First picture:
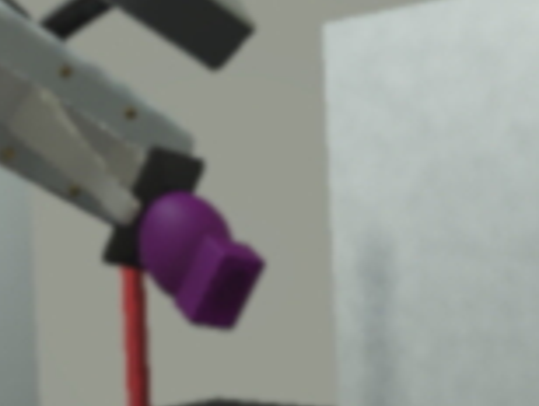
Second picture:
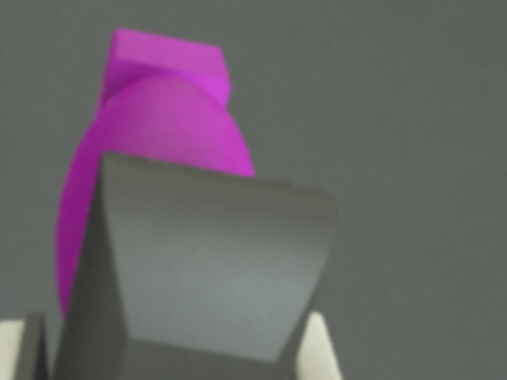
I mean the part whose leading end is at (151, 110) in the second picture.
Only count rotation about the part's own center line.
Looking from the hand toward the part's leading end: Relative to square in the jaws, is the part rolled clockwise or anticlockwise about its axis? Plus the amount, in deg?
Clockwise, 14°

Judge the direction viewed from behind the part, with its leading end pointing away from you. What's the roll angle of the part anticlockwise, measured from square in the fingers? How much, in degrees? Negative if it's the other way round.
-14

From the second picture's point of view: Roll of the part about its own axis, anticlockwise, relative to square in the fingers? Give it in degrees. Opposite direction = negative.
-14

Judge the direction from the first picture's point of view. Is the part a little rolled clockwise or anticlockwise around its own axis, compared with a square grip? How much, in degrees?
Anticlockwise, 14°
